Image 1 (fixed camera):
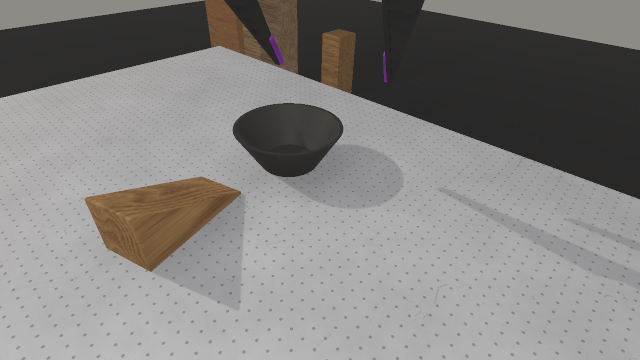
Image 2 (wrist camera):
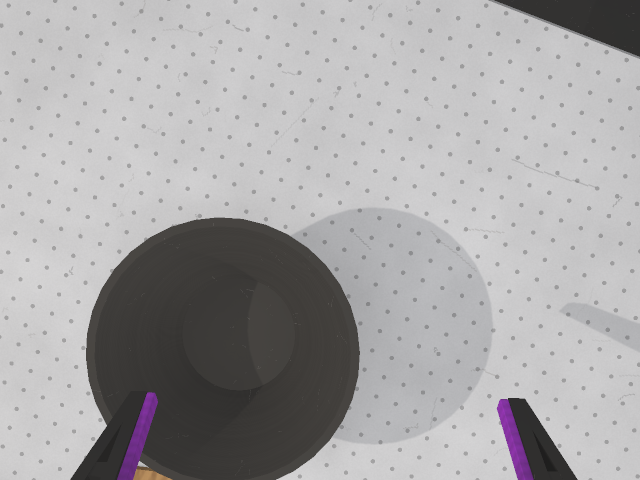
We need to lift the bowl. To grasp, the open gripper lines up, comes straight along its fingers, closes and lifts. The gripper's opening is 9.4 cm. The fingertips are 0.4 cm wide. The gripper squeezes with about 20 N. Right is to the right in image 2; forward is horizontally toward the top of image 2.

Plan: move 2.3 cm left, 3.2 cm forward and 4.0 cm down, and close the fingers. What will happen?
The fingers miss it, and close on air.

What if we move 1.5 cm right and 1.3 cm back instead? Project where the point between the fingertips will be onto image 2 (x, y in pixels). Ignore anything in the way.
(381, 446)

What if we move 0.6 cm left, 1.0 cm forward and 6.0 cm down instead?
(312, 320)

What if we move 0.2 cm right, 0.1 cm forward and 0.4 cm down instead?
(333, 392)

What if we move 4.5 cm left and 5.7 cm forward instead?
(162, 191)

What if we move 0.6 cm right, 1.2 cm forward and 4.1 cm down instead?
(343, 325)

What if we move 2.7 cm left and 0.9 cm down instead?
(234, 388)
